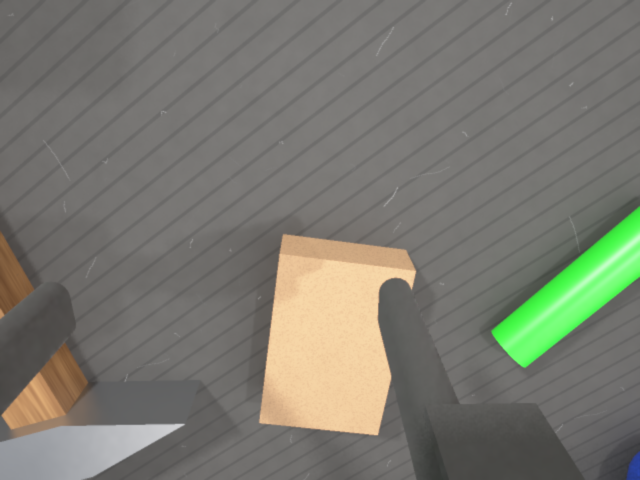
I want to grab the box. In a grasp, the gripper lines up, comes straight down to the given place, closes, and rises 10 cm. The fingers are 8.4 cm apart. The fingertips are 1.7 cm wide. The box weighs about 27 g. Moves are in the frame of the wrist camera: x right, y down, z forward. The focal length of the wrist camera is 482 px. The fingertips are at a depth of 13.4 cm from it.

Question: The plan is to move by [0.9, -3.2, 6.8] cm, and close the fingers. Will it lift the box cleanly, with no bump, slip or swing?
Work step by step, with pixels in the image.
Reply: Open fingertips: [178, 207] and [379, 205]
Their height above the table: 0.7 cm
Way in: clear.
Between the pads: nothing. They close 0.6 cm to the side of it.
Answer: No.
